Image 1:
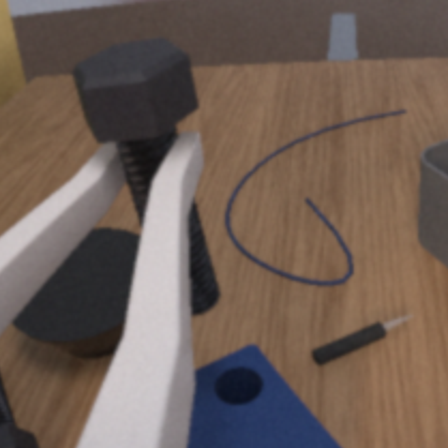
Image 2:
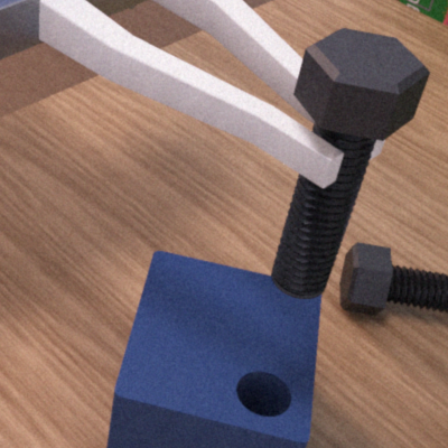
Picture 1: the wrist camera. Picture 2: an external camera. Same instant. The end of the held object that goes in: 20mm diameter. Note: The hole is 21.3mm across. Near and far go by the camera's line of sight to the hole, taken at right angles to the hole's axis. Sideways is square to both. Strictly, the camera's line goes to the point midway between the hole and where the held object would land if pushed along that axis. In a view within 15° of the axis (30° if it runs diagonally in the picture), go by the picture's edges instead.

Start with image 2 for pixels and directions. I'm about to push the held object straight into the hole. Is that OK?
Not yet. Swing the held object's back end 2.3 degrees closer to the camera, pivoting on its tip. Move the held object 7 mm closer to the camera. Then guide it straight in.
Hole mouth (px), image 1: (238, 385)
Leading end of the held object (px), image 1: (195, 298)
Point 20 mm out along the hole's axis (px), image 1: (230, 356)
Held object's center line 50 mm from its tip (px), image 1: (159, 184)
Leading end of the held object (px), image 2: (298, 280)
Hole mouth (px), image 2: (263, 393)
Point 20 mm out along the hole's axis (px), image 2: (274, 361)
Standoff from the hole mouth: 57 mm
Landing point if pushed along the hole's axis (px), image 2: (267, 379)
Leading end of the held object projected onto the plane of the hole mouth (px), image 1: (223, 391)
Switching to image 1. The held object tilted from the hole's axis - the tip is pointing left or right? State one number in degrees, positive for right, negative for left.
+2.3
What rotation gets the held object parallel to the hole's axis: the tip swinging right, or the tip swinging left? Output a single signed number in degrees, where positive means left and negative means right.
+2.3
